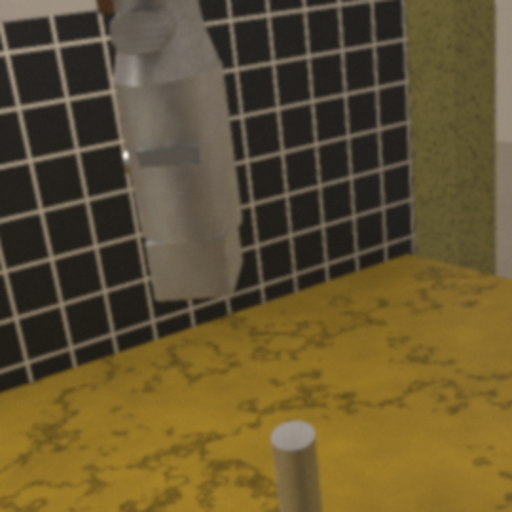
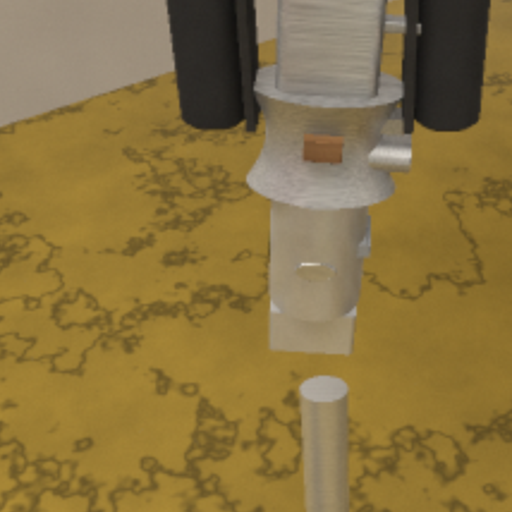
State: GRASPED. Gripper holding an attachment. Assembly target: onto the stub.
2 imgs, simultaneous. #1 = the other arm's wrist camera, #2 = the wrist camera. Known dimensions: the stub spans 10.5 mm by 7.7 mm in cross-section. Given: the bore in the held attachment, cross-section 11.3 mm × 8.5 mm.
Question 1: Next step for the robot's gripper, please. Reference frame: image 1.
Tilt the attachment's top 4 degrees to the far side, pivoting on its lower end. Move the attachment 12.0 mm right and 3.0 mm to the near side. Then guide it straight on.
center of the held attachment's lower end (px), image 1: (200, 280)
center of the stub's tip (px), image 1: (292, 435)
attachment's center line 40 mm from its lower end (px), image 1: (159, 18)
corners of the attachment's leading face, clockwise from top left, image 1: (171, 266), (243, 260), (233, 296), (154, 302)
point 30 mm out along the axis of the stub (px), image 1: (274, 269)
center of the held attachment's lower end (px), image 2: (312, 330)
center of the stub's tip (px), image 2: (323, 388)
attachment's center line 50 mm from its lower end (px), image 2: (326, 90)
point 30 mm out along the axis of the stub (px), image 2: (320, 282)
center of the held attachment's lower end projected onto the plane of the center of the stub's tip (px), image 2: (316, 433)
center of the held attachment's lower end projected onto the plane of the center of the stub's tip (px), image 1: (223, 436)
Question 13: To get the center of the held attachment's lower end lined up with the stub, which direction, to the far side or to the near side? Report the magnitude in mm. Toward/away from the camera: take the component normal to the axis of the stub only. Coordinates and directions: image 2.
far side, 12.2 mm
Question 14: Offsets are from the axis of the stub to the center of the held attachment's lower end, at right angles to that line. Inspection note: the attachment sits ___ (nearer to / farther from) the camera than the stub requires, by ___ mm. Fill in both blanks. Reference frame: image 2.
Nearer to, 12.2 mm
